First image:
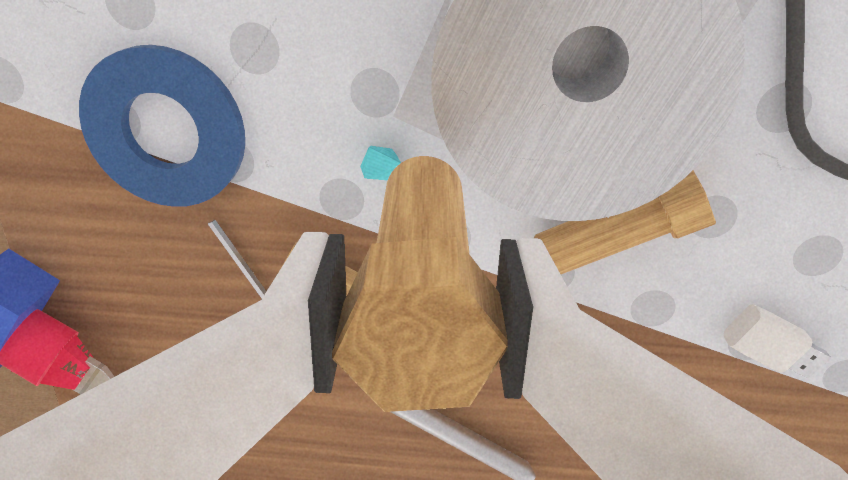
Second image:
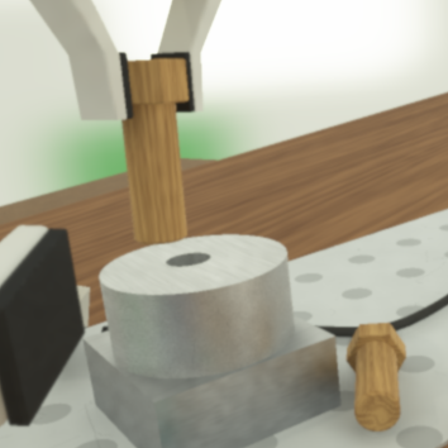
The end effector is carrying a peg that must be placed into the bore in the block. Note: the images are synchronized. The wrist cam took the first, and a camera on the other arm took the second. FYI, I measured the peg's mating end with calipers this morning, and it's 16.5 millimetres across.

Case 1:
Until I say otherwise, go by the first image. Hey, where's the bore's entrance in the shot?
(590, 65)

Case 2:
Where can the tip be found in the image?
(424, 190)

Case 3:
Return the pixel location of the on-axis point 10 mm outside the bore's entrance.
(597, 75)

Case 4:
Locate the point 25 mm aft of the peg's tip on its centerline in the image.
(422, 244)

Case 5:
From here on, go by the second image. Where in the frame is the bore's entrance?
(188, 259)

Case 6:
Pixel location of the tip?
(161, 239)

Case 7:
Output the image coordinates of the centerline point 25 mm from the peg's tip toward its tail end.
(153, 161)

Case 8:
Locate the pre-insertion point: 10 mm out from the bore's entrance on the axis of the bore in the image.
(184, 234)

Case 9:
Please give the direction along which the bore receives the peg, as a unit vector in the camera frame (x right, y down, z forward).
[0.07, 0.95, 0.29]

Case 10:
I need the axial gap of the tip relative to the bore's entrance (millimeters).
20.4

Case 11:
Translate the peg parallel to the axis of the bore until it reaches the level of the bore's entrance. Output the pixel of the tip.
(170, 299)

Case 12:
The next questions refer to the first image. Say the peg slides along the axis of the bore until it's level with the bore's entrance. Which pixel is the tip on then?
(431, 157)

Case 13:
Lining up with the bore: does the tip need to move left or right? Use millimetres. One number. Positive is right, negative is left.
39.2

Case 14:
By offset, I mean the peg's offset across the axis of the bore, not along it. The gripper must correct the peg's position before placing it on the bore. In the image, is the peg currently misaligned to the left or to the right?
To the left

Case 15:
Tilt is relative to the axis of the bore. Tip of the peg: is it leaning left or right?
Left.

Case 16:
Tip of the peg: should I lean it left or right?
Right.

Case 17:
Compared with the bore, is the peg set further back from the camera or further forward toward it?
Further back

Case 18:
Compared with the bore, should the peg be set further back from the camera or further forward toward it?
Further forward
